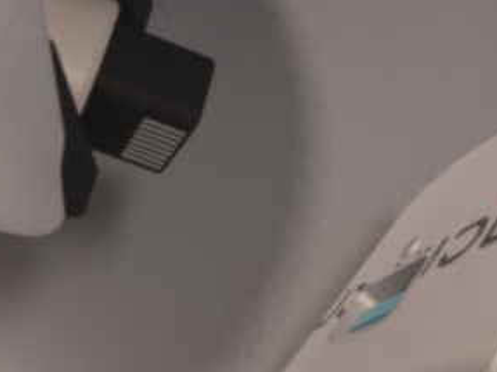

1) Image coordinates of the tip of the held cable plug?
(187, 119)

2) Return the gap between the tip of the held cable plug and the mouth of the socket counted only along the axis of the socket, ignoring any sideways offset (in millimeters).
21.8 mm

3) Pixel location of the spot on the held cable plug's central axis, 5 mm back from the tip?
(132, 98)

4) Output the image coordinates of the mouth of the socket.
(375, 301)

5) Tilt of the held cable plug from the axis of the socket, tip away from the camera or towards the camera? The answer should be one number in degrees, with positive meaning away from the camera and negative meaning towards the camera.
14.1

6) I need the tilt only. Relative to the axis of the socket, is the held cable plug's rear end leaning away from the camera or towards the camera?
Towards

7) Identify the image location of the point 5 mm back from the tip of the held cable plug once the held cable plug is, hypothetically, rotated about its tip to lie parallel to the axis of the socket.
(145, 78)

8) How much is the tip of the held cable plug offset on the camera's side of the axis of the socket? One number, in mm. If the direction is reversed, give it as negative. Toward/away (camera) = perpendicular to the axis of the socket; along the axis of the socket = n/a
-1.6

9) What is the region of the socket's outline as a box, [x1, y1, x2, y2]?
[322, 251, 433, 346]

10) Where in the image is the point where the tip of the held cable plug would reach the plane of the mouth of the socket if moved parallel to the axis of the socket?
(373, 297)

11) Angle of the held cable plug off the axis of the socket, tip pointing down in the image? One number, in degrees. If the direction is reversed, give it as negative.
-22.7

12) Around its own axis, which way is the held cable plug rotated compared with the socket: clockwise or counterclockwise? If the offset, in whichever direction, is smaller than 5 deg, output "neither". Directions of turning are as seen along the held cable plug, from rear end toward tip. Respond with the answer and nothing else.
neither

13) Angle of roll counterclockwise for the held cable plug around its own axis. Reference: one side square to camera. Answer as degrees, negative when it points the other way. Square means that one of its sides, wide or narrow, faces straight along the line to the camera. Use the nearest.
31.1

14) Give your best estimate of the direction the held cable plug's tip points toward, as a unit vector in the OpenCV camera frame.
[0.90, 0.35, 0.25]

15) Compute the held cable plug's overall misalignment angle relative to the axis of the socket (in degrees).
26.5 deg
